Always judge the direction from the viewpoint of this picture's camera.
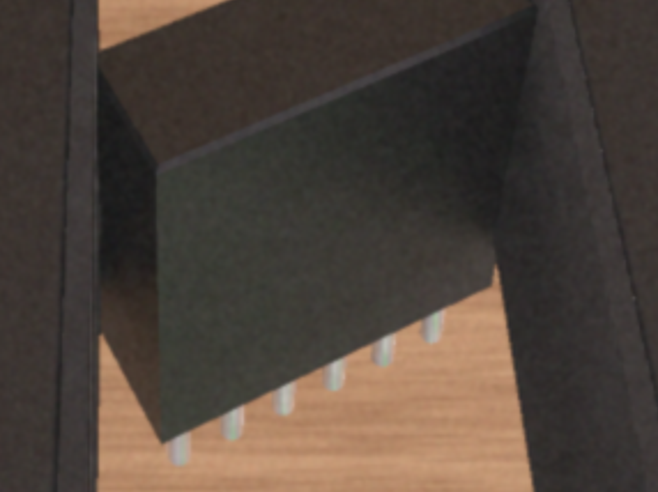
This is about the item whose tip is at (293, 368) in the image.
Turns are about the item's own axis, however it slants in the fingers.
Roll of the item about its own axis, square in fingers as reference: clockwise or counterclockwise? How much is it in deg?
counterclockwise, 26 degrees
